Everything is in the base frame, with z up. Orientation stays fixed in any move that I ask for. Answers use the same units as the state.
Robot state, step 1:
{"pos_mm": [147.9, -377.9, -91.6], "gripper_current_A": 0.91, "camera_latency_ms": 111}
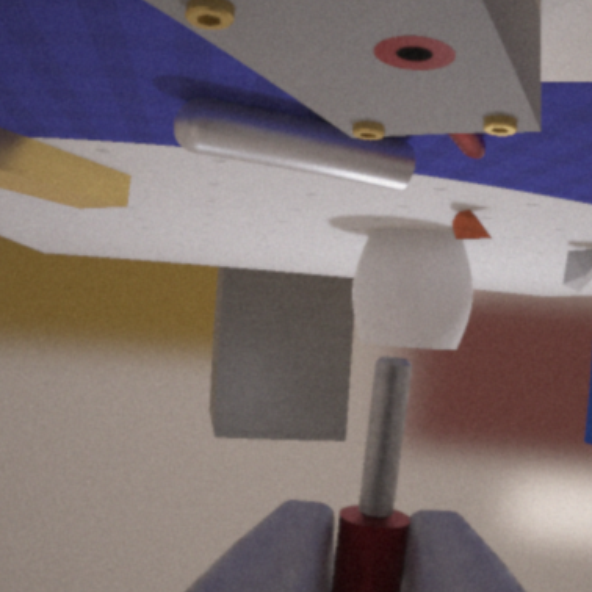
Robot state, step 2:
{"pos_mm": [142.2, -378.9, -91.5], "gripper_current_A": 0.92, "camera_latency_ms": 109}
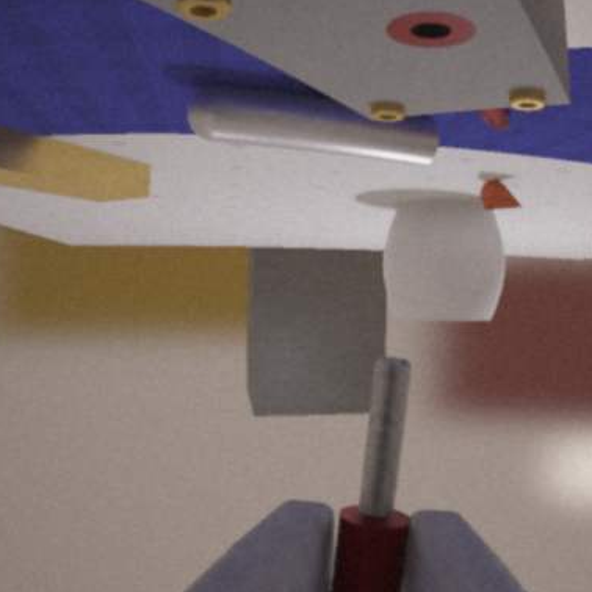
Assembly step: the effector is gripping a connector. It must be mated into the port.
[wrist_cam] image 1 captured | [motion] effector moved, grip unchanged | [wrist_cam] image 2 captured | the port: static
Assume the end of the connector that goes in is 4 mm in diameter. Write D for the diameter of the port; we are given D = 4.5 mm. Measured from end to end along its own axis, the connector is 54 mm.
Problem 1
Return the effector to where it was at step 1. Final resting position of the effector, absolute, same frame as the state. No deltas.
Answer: [147.9, -377.9, -91.6]
